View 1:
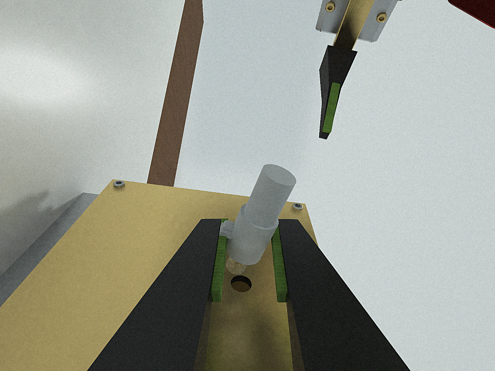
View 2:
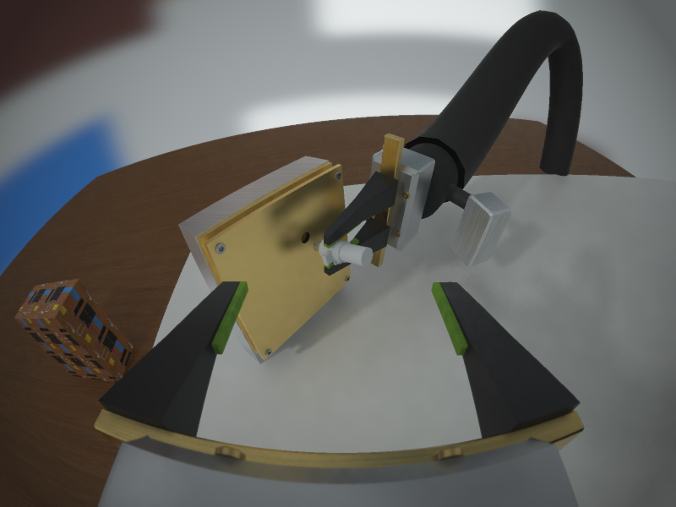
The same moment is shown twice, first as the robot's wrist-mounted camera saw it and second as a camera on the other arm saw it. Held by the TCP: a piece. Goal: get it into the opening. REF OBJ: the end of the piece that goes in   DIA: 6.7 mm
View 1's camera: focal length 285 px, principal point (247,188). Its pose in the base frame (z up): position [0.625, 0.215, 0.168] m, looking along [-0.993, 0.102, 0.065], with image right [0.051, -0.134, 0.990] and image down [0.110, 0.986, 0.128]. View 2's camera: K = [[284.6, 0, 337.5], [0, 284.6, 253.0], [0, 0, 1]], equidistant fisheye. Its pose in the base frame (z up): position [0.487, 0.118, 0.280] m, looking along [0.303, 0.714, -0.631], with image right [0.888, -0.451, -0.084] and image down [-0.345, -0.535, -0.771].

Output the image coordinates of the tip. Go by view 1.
(235,267)
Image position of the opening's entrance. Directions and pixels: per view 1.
(241,283)
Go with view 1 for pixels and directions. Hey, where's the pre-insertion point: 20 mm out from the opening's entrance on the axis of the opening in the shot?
(249,241)
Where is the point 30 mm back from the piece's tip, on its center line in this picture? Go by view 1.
(268,198)
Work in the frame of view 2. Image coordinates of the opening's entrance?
(305,237)
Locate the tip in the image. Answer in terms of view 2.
(316,245)
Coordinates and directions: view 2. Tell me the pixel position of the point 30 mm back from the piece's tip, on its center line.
(354,254)
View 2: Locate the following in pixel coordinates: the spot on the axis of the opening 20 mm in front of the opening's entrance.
(329,248)
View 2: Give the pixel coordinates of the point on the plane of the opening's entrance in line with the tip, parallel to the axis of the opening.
(307,241)
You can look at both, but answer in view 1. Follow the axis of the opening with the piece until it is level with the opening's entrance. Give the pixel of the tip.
(232,283)
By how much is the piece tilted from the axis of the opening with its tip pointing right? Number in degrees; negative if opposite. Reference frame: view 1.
-12
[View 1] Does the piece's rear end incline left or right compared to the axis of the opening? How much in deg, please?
right, 12 deg
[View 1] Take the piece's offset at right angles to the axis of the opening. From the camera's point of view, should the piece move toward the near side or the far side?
Toward the far side.
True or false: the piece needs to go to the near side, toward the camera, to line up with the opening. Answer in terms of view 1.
False
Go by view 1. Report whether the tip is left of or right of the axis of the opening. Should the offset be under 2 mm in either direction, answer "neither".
left
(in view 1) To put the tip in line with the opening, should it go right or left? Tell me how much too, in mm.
right, 3.2 mm
